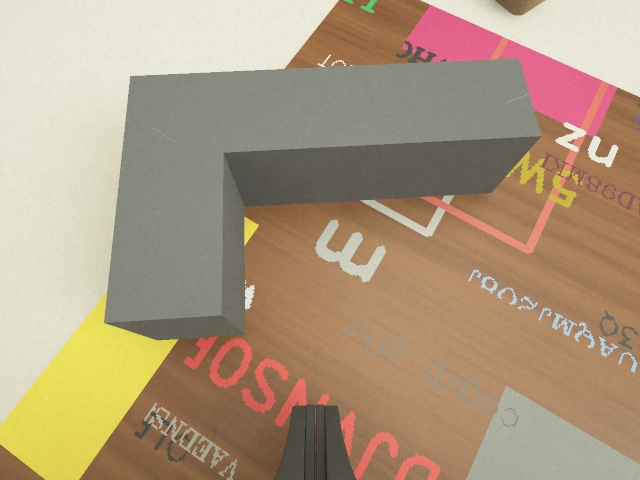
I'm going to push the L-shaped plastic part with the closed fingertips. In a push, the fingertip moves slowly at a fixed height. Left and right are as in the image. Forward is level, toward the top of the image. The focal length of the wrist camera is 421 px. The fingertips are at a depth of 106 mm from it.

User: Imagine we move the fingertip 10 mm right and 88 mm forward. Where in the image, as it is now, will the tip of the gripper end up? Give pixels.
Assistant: (348, 119)

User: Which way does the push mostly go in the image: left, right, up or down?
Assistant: up

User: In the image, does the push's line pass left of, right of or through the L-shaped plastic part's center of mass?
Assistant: Right of it

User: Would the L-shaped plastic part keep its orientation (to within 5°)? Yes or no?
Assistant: No
